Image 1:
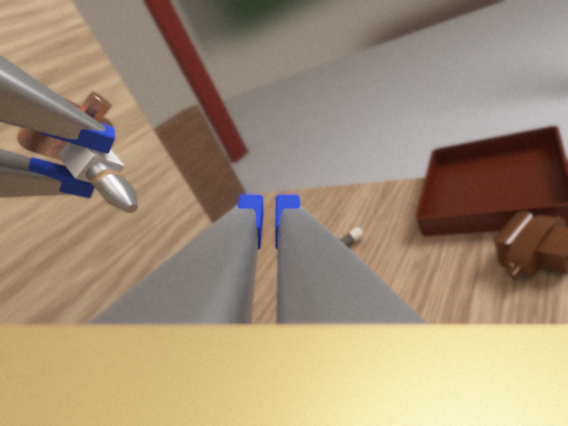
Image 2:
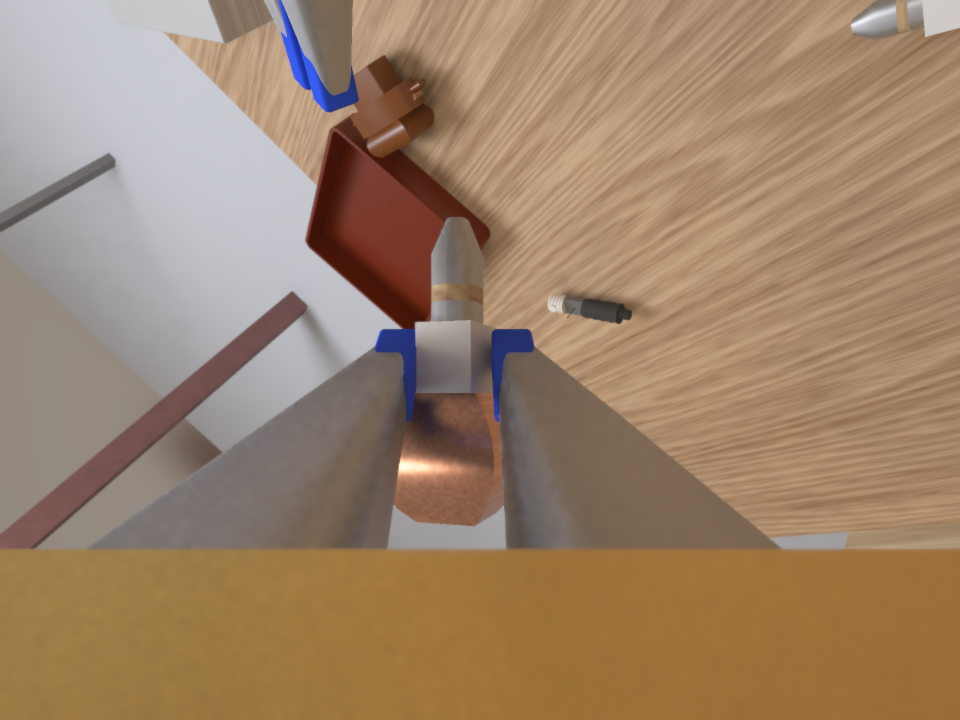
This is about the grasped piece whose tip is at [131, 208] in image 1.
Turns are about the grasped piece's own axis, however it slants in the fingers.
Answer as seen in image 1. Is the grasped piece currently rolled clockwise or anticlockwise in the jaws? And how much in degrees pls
Clockwise, 19.2°
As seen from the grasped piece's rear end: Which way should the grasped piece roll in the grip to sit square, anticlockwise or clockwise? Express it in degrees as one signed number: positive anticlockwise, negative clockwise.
-19.2
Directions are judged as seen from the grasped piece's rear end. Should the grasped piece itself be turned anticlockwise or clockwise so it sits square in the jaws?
Clockwise
